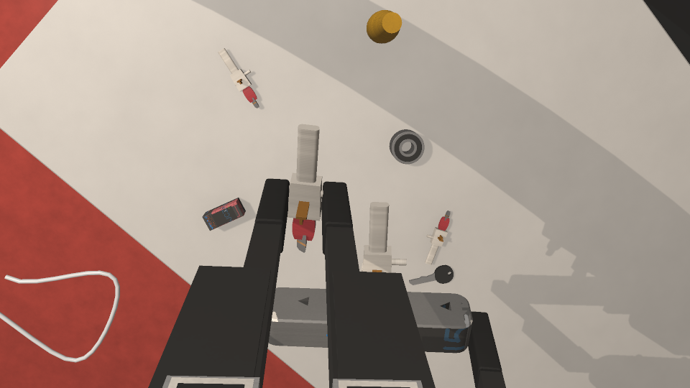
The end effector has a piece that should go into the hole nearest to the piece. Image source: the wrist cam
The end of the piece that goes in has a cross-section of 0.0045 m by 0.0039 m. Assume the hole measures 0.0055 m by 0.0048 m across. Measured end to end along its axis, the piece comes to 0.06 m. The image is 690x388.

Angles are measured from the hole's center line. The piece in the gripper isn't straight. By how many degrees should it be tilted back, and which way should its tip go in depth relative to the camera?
7.5°, tip toward the camera
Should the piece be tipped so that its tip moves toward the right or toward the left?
Its tip should move toward the right.
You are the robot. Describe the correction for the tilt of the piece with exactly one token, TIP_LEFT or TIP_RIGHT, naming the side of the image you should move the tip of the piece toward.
TIP_RIGHT
